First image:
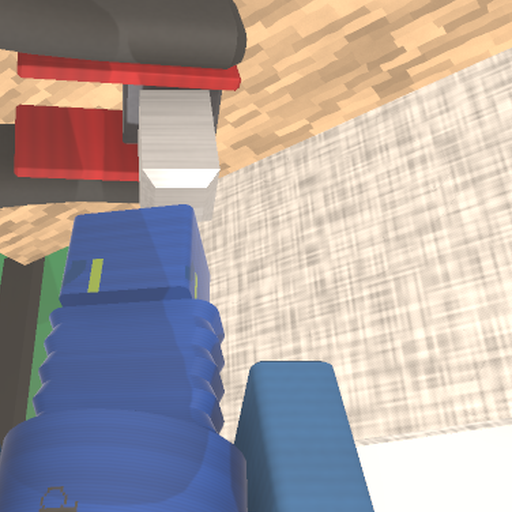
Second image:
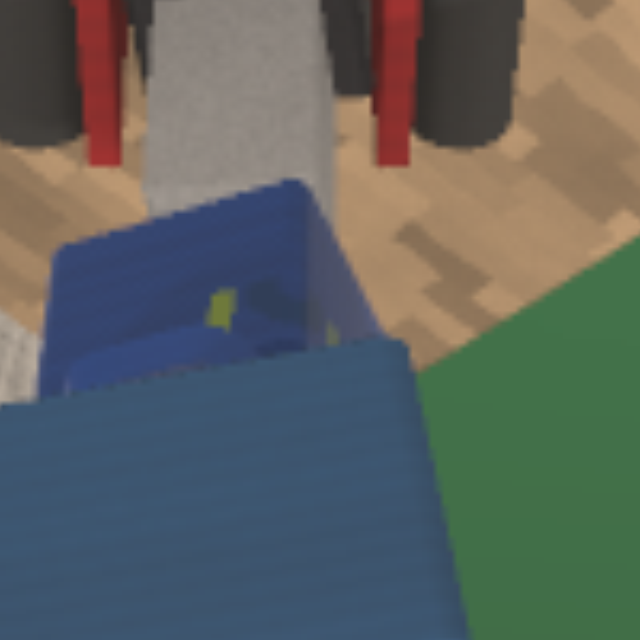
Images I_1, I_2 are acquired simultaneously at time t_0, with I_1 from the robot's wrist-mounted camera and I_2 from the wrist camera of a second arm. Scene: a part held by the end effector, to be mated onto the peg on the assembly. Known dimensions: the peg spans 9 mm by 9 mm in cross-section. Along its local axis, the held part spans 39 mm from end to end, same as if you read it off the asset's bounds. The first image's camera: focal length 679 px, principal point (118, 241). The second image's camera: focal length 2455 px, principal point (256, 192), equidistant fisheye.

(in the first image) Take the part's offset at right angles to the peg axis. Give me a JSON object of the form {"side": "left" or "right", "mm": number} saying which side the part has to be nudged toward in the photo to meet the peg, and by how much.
{"side": "right", "mm": 4.2}

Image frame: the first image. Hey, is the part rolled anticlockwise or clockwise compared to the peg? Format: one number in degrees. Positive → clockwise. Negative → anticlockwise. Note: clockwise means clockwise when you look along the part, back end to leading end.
-15

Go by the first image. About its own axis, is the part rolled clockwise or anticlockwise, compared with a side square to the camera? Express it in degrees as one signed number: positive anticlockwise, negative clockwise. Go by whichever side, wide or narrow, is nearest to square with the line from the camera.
17

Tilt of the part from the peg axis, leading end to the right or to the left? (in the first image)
right

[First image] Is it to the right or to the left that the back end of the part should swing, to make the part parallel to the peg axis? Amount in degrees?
right, 6 degrees

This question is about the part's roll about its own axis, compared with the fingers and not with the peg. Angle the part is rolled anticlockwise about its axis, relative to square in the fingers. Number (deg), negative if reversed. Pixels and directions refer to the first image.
15
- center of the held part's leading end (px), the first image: (144, 246)
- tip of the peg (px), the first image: (179, 205)
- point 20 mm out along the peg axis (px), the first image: (190, 351)
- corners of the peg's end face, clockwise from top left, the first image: (155, 187), (206, 187), (201, 221), (153, 221)
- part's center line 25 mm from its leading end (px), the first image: (122, 461)
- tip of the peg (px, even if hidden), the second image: (241, 264)
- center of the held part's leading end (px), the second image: (226, 305)
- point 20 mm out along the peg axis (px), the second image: (235, 588)
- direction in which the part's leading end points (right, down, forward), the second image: [0.03, -0.65, 0.76]
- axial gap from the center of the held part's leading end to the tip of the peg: 6.4 mm
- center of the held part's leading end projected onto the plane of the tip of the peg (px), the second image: (229, 208)
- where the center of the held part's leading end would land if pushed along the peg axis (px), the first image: (143, 205)
